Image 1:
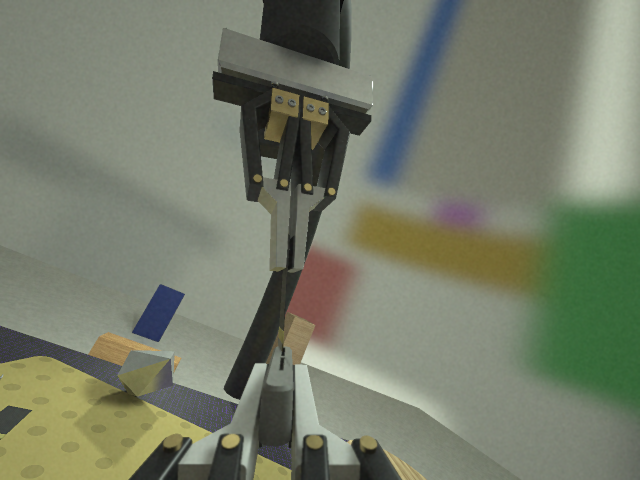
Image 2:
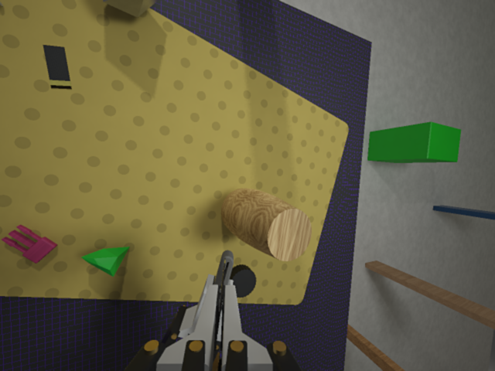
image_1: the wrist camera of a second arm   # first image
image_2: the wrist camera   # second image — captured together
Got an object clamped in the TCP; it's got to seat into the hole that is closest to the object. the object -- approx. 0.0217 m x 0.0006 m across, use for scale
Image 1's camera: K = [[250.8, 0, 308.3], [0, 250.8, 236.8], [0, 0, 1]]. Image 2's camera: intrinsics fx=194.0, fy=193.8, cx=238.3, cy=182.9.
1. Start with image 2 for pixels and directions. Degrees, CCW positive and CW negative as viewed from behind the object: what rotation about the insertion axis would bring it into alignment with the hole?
-8°
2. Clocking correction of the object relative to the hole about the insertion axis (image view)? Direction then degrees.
CW 8 deg
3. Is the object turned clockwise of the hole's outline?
No.
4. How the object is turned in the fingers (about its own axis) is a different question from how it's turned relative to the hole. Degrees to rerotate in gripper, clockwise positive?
-5°
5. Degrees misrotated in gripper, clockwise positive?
+5°
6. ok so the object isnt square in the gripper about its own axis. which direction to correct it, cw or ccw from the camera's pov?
ccw
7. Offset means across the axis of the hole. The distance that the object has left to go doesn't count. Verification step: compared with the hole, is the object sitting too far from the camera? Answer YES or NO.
NO
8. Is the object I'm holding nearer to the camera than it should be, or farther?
It's nearer than it should be.
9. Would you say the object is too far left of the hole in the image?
Yes
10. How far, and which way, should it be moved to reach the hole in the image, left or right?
1 mm right
